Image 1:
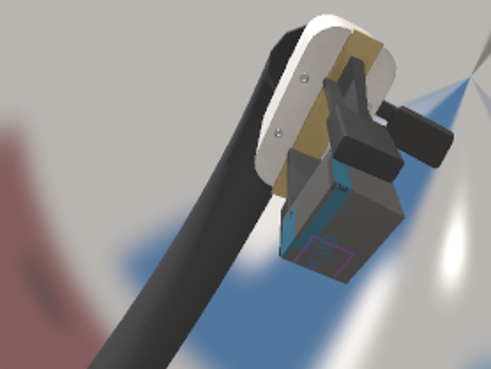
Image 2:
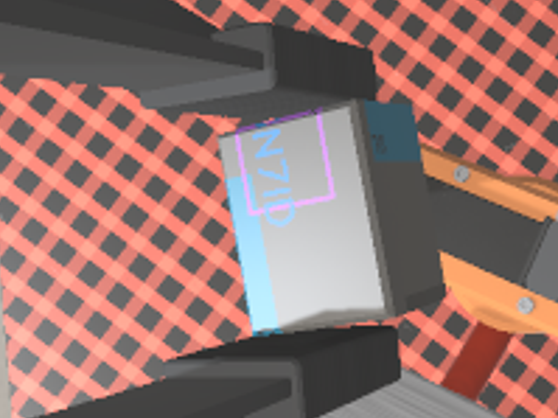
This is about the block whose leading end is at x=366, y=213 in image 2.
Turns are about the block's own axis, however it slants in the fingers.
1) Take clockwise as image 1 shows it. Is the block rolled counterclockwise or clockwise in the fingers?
Clockwise
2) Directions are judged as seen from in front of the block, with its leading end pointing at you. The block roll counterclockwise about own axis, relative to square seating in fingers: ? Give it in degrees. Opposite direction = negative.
-5
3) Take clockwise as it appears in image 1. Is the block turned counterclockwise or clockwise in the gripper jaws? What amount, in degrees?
5 deg clockwise
